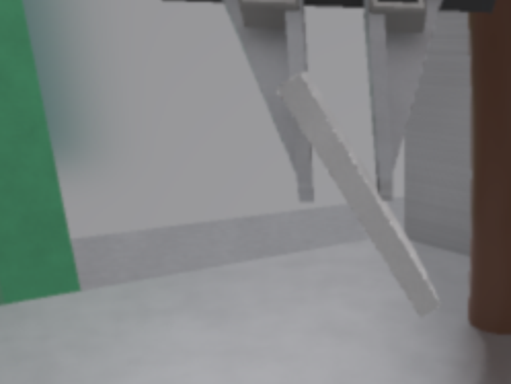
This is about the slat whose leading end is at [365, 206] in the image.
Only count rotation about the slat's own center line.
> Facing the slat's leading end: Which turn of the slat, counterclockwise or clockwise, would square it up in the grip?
clockwise
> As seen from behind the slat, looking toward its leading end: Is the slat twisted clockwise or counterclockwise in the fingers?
clockwise
